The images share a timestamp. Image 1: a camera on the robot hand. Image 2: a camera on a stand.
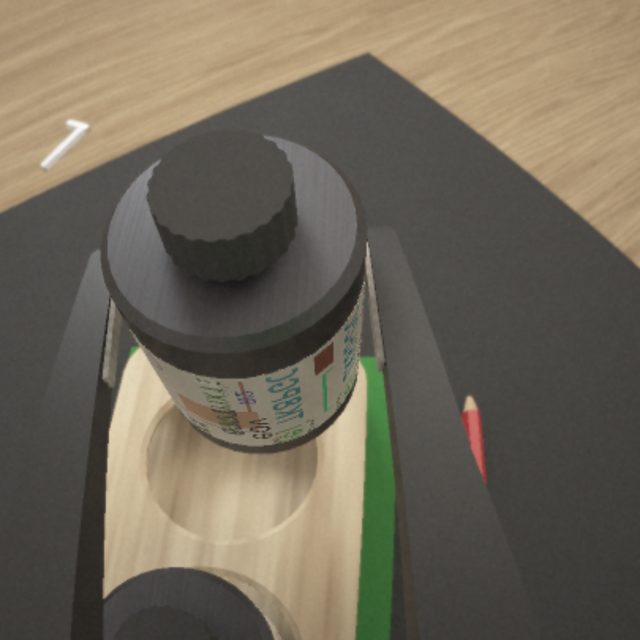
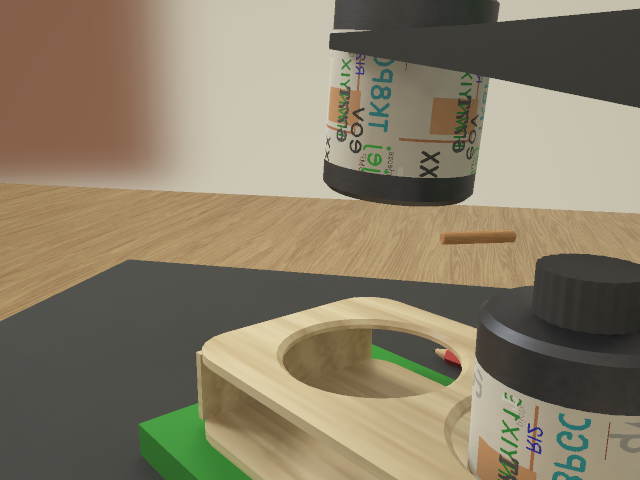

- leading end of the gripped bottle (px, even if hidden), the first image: (263, 366)
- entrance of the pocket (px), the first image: (229, 455)
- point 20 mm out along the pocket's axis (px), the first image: (220, 432)
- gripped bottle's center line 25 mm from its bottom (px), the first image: (252, 322)
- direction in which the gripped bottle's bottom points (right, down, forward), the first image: [0.10, 0.60, 0.80]
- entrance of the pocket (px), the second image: (371, 352)
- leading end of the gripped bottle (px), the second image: (396, 189)
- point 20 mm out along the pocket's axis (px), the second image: (373, 297)
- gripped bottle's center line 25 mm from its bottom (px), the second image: (404, 116)
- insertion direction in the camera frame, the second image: [-0.01, 0.97, 0.23]
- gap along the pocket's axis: 54.1 mm
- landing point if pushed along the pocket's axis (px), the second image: (391, 335)
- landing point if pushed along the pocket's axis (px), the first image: (279, 441)

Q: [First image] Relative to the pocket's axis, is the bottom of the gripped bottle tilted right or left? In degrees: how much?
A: 1° right

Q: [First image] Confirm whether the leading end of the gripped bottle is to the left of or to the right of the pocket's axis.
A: right

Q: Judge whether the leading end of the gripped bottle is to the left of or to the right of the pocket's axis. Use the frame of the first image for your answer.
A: right

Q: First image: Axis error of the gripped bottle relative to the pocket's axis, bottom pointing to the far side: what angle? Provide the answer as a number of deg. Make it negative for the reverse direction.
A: 5

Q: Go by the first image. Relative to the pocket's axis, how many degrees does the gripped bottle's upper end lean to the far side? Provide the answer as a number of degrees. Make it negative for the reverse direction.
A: -5

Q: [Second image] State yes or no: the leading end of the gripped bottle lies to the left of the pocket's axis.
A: no
